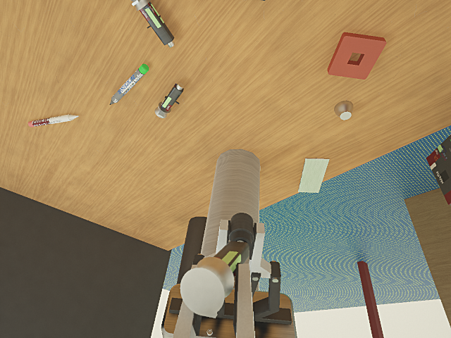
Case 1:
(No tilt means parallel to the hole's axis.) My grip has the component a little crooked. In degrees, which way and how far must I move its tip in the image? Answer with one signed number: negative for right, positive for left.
14°
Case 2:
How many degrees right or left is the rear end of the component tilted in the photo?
14° left.
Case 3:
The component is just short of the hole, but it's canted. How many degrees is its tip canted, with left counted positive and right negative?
-14°
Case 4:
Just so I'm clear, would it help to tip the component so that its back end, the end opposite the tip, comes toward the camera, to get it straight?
No
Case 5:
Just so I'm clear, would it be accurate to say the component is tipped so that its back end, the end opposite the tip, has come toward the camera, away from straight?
Yes
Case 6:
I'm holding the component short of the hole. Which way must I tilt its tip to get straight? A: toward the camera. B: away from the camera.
A
